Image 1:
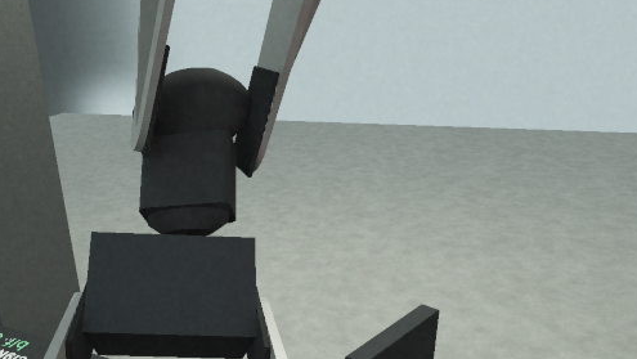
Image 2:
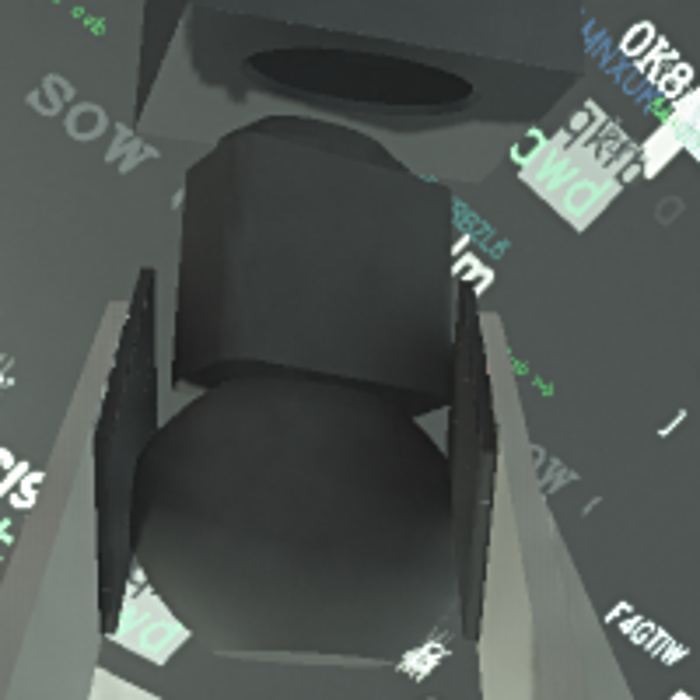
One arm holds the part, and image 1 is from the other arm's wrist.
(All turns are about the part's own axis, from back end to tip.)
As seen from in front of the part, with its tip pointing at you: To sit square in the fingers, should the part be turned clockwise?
Yes
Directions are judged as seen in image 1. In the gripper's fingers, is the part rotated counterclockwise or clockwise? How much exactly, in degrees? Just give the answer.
Counterclockwise, 30°
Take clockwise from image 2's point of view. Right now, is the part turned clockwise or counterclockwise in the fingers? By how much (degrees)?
Clockwise, 30°
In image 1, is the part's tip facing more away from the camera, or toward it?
Toward
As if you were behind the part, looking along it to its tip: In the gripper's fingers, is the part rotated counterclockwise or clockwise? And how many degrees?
Clockwise, 30°
